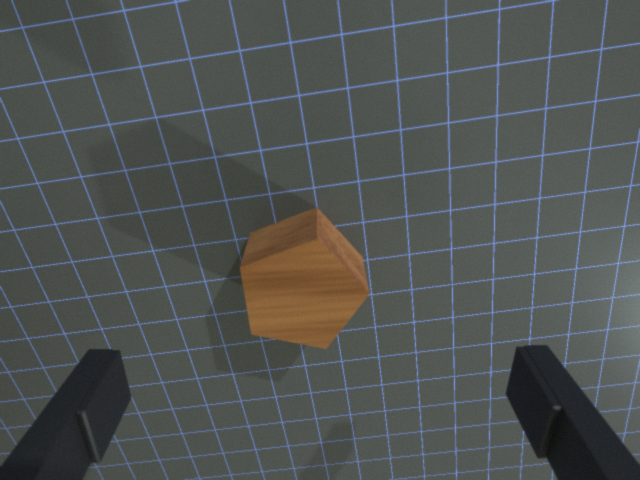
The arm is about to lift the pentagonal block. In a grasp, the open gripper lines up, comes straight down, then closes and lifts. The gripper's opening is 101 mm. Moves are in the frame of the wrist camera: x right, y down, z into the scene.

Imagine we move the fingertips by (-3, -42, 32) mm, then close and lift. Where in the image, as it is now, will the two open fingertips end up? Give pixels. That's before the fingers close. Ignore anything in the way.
(158, 218) and (462, 216)

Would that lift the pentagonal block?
No.
